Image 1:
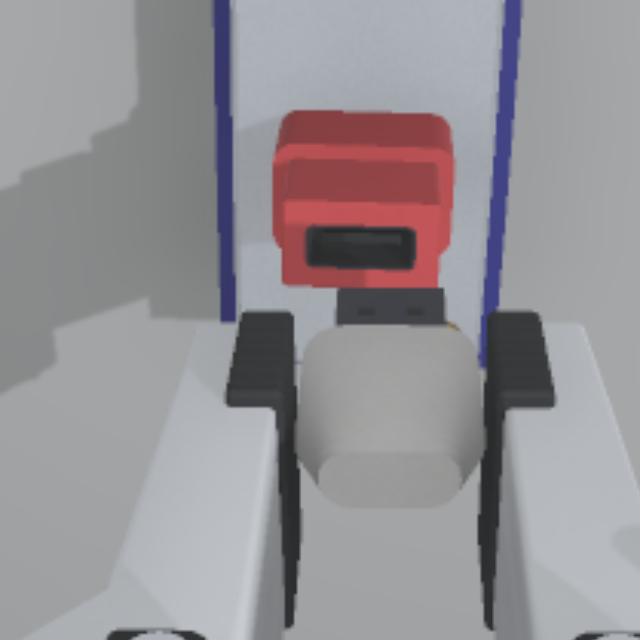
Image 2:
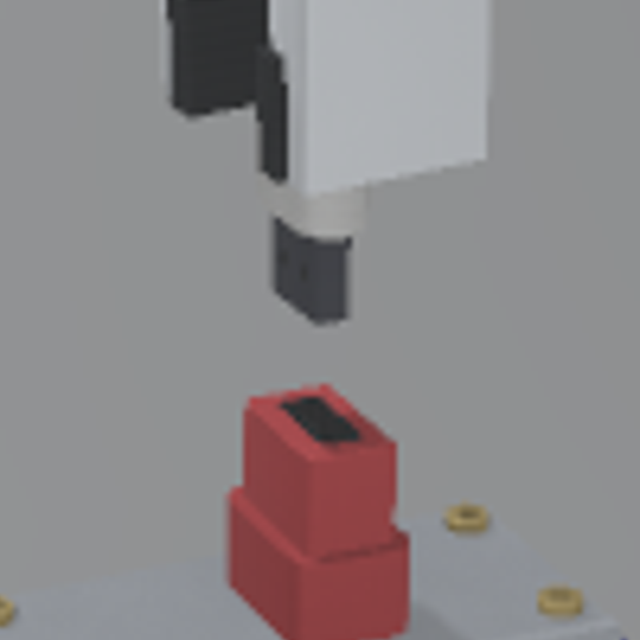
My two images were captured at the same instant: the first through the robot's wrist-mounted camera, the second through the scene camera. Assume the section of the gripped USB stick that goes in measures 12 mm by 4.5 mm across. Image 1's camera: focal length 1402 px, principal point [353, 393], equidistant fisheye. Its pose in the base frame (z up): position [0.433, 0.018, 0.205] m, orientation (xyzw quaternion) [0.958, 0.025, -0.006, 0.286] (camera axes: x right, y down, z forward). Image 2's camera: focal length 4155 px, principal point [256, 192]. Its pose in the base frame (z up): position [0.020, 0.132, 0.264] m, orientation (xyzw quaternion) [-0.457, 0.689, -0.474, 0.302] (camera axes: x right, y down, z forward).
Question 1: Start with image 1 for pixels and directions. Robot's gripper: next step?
Shift the gripped USB stick 0.37 cm left. Then guide it straight in.
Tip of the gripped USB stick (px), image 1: [390, 303]
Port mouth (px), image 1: [360, 247]
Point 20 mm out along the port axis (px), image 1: [356, 331]
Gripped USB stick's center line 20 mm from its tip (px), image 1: [390, 401]
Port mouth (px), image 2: [320, 420]
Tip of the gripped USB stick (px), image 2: [309, 305]
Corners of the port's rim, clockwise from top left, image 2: [278, 403], [316, 397], [362, 437], [323, 444]
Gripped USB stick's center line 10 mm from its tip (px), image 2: [311, 228]
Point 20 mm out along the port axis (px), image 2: [324, 267]
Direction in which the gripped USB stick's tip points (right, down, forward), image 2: [-0.02, 0.93, 0.37]
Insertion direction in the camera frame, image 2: [-0.02, 0.93, 0.37]
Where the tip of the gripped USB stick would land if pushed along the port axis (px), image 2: [307, 408]
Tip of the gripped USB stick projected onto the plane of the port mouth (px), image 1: [391, 248]
